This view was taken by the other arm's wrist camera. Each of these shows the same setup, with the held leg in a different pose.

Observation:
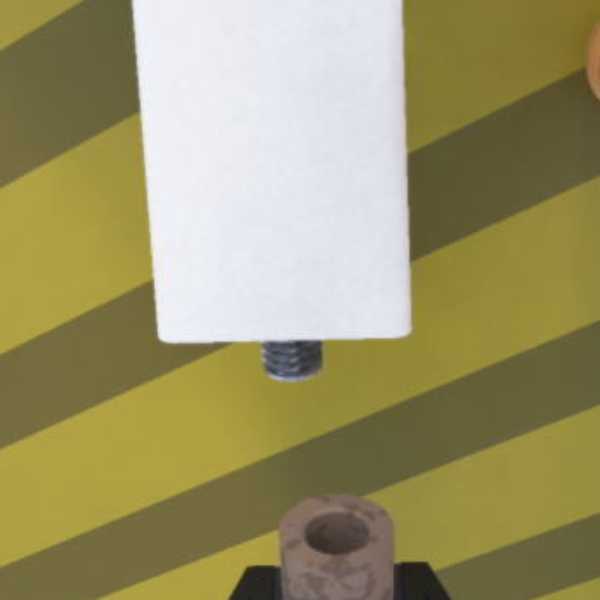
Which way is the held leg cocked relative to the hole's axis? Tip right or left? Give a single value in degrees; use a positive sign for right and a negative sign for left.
0.0

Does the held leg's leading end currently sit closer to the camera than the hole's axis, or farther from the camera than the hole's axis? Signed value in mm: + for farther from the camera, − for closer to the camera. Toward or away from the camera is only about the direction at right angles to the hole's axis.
2.6

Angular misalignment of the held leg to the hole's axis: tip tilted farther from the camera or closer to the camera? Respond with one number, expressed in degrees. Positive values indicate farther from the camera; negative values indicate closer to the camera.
0.0

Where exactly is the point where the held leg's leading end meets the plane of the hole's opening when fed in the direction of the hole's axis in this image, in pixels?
(300, 519)

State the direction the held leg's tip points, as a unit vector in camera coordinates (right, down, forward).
[0.02, 0.86, 0.52]

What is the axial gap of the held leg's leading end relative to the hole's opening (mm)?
25.1 mm

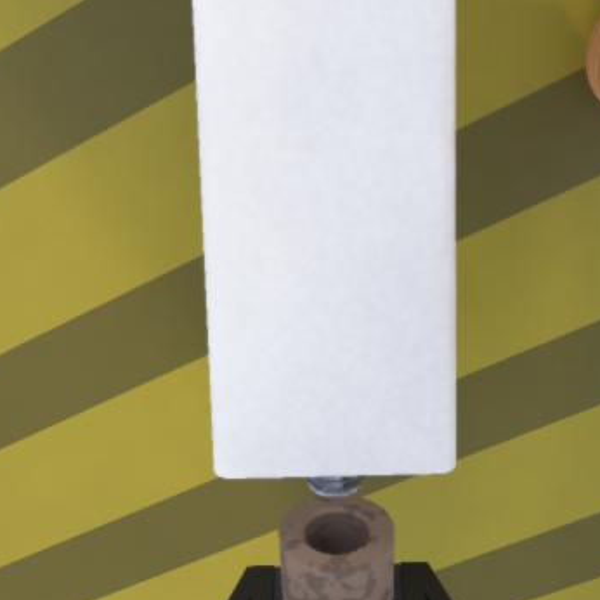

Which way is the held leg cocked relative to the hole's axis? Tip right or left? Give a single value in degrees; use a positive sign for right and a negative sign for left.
0.0

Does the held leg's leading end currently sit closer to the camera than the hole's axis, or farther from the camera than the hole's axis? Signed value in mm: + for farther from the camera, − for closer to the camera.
-1.8

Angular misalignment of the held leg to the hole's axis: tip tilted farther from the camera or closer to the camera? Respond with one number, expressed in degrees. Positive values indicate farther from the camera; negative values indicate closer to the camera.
0.0

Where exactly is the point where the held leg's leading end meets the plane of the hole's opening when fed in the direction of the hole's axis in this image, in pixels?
(336, 538)

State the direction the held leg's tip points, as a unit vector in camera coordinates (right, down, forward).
[0.02, 0.86, 0.52]

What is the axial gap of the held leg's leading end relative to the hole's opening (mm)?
10.0 mm
